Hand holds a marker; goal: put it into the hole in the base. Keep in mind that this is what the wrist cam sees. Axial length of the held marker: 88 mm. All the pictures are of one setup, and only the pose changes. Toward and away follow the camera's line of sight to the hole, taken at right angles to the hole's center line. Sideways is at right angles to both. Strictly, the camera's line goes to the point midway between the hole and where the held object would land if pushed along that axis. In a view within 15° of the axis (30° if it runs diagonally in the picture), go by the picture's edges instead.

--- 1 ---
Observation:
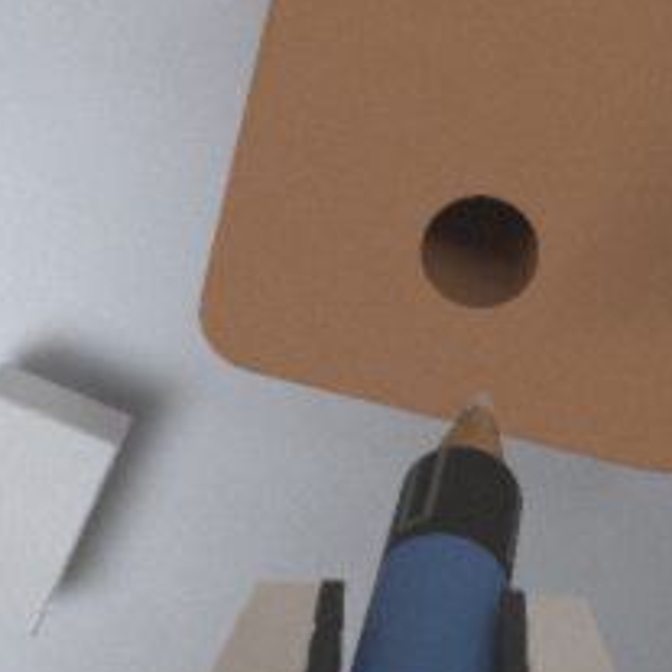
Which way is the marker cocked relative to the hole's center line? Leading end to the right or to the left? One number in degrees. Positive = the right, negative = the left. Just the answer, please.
5
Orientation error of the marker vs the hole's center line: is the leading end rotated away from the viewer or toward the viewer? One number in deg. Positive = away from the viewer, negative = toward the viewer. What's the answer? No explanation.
-3
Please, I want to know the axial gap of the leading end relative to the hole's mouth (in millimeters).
14.6

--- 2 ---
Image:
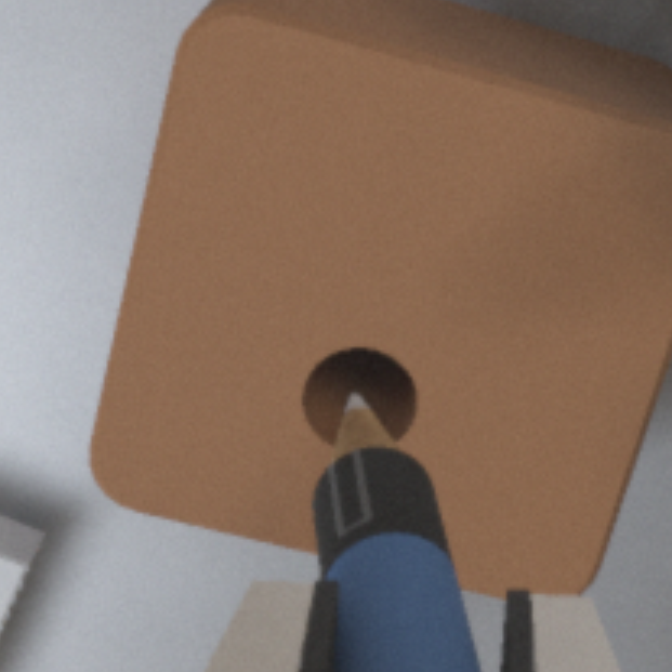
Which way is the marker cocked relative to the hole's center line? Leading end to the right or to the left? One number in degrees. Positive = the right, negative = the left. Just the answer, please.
-8
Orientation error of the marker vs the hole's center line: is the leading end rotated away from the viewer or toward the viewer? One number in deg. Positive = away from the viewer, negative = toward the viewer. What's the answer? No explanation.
-1
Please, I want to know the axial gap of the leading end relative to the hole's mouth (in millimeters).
15.6

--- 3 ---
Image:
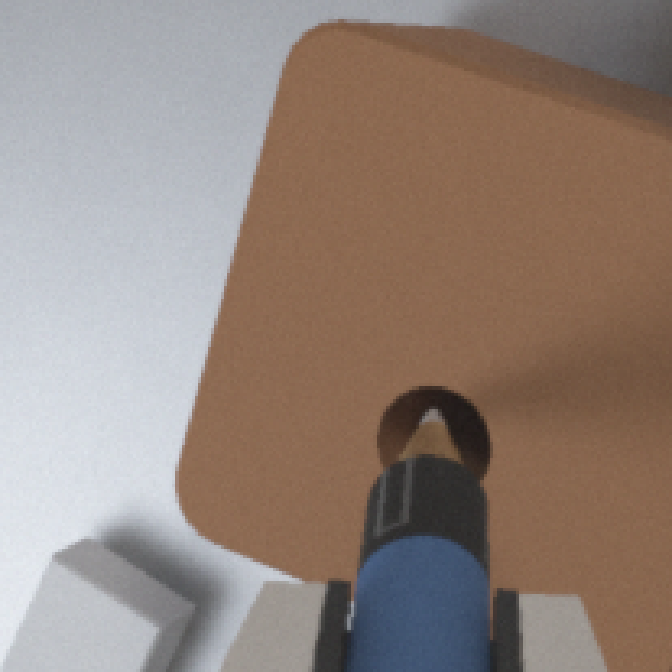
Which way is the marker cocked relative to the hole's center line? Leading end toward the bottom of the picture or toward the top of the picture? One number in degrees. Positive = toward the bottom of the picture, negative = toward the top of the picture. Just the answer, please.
-19
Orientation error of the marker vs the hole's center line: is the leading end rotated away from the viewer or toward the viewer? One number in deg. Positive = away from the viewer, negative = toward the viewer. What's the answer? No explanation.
9
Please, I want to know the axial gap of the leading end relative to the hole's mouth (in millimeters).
1.5

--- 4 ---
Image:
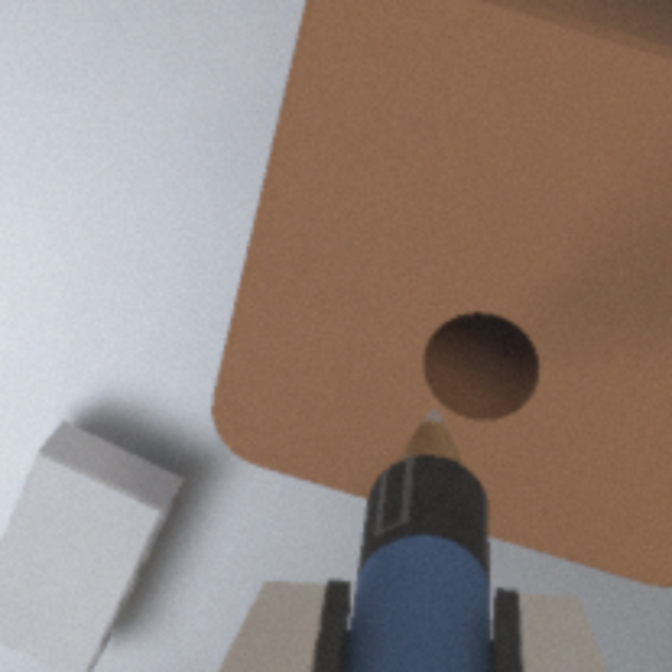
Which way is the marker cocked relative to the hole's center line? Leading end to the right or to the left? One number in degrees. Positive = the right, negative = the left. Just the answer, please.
-7
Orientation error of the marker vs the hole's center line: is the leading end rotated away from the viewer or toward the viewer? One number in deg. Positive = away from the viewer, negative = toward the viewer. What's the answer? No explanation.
4
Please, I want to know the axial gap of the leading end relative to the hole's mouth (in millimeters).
11.8

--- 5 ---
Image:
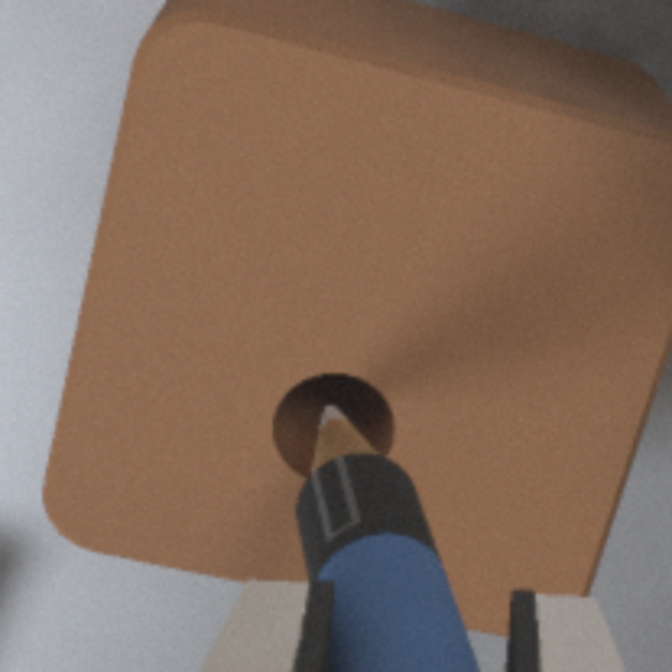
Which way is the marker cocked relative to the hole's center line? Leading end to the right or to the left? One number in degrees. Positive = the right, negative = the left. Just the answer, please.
-8
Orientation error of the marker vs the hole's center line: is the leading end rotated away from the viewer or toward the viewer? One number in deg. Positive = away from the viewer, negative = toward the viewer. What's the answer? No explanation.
0
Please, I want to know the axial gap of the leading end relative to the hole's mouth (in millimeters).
1.5

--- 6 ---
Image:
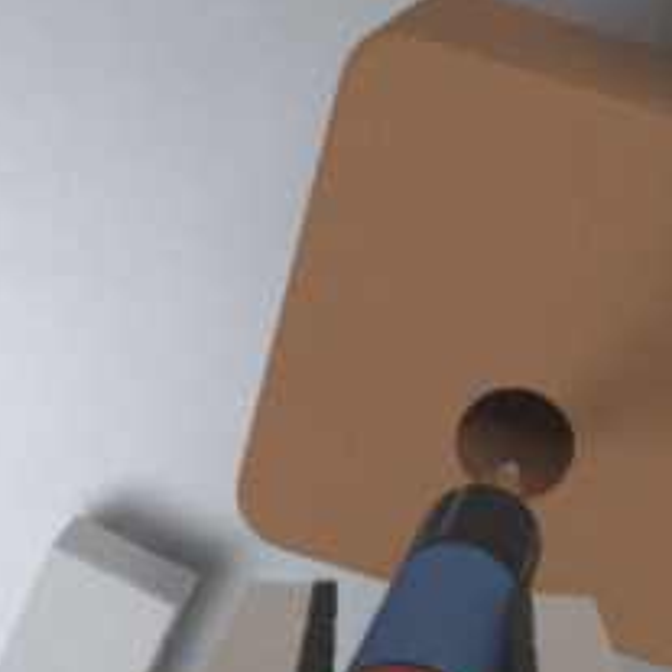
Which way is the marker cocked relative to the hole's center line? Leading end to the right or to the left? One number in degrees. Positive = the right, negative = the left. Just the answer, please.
2
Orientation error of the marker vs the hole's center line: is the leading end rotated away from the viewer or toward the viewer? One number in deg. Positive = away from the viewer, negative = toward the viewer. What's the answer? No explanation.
3
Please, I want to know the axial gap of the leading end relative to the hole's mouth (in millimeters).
2.5

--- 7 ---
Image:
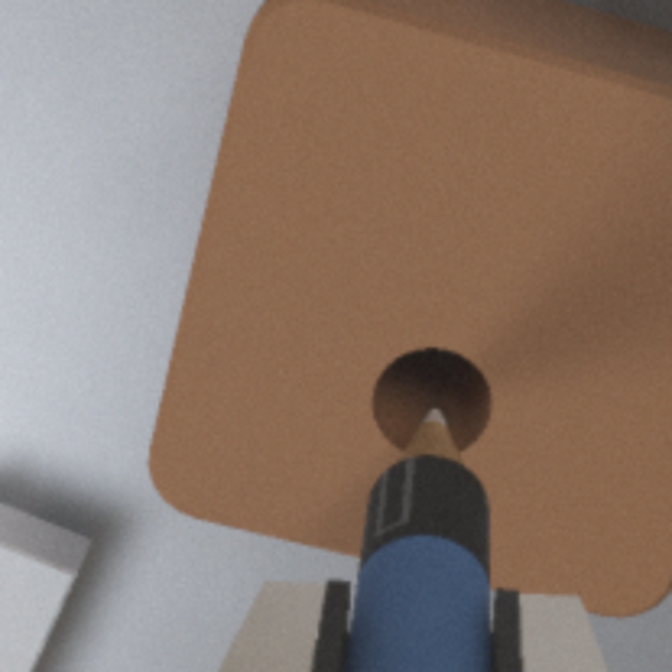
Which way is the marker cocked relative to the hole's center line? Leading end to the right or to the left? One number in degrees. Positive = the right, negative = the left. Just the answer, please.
0
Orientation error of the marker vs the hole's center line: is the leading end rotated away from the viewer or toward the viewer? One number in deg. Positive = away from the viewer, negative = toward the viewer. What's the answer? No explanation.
0
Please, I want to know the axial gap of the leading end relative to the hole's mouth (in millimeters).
5.0
